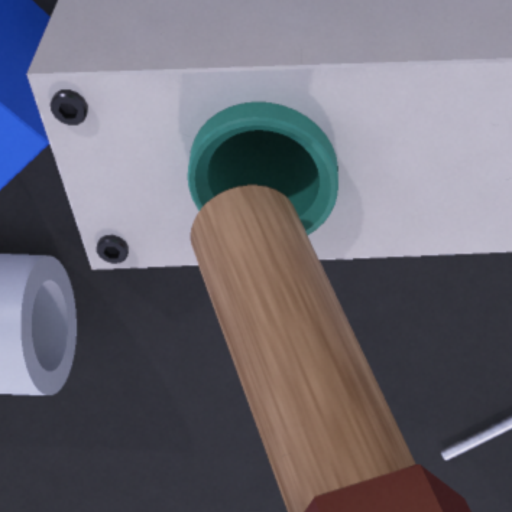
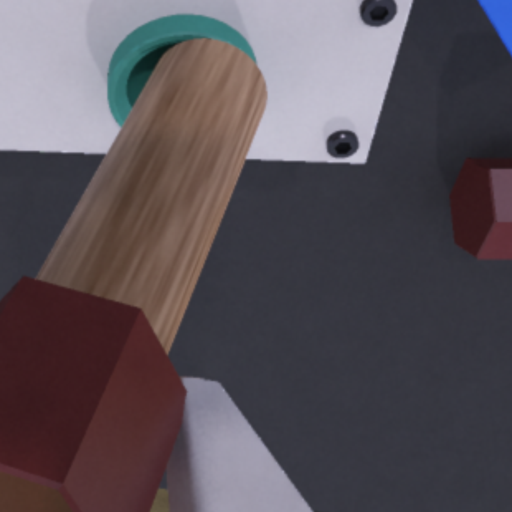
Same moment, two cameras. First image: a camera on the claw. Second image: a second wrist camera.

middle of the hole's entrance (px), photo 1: (263, 186)
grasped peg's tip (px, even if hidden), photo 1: (242, 224)
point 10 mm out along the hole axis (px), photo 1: (261, 220)
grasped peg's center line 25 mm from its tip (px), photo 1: (282, 320)
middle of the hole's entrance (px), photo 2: (182, 96)
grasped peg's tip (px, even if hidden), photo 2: (212, 84)
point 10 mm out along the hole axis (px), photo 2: (184, 133)
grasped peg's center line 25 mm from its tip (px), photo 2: (171, 169)
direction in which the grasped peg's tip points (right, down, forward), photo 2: [0.35, -0.62, 0.70]
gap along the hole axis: 3.4 mm
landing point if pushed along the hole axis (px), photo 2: (211, 72)
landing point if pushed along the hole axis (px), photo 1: (243, 212)
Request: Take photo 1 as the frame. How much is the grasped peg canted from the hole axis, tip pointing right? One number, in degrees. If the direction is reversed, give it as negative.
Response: -18
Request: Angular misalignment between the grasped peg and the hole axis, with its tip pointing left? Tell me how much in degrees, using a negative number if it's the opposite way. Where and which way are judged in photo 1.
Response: 18
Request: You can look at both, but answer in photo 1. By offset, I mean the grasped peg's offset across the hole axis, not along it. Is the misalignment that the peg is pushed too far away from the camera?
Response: Yes
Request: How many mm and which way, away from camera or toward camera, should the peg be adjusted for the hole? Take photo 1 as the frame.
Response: 6.1 mm toward the camera.
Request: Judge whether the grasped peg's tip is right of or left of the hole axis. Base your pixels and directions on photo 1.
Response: left
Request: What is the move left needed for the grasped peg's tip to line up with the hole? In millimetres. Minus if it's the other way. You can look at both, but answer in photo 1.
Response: -3.2
